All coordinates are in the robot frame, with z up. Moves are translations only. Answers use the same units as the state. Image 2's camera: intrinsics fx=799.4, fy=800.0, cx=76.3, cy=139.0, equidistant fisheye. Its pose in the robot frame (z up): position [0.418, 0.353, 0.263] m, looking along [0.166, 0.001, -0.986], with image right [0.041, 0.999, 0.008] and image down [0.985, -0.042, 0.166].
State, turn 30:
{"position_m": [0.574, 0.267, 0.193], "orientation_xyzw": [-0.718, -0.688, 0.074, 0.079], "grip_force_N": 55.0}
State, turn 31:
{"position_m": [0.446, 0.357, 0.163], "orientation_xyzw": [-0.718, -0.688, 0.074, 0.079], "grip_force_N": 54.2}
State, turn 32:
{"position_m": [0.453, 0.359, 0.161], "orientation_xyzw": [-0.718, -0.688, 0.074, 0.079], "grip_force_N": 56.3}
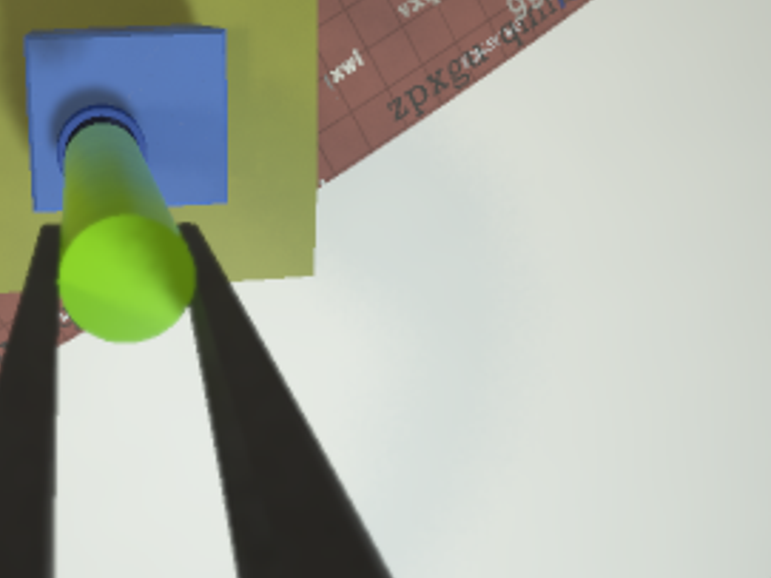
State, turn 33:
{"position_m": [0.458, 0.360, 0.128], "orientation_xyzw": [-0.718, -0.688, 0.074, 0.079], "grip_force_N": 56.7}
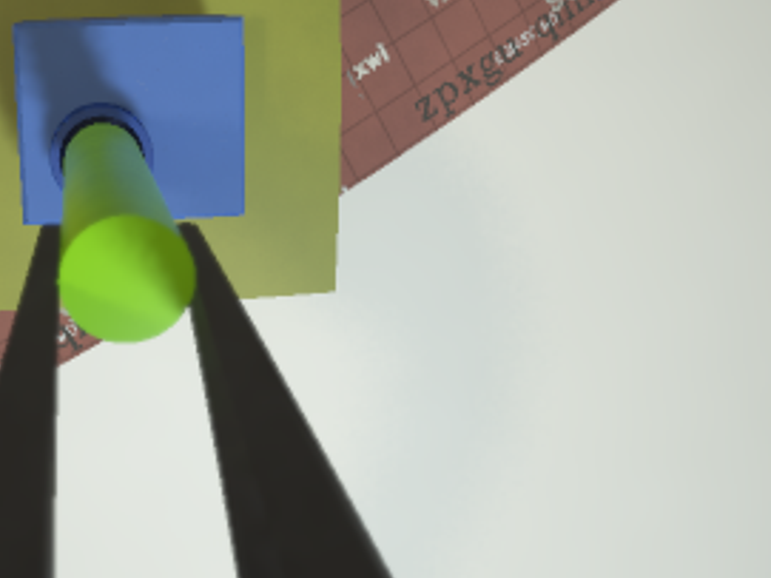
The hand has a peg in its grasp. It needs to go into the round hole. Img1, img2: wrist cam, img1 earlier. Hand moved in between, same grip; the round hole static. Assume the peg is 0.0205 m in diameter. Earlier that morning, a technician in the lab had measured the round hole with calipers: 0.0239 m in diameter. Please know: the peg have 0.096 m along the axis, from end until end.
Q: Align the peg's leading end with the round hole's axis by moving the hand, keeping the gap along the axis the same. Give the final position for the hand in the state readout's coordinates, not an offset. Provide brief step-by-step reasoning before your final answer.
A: Now at [0.458, 0.360, 0.128]
Move by [0.001, 0.000, 0.000]
x: 0.458 + 0.001 = 0.459
y: 0.360 + 0.000 = 0.360
z: 0.128 + 0.000 = 0.128
So: [0.459, 0.360, 0.128]

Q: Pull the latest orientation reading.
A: [-0.718, -0.688, 0.074, 0.079]

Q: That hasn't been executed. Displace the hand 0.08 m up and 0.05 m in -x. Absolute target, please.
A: [0.408, 0.360, 0.208]

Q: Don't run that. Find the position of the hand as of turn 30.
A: [0.574, 0.267, 0.193]
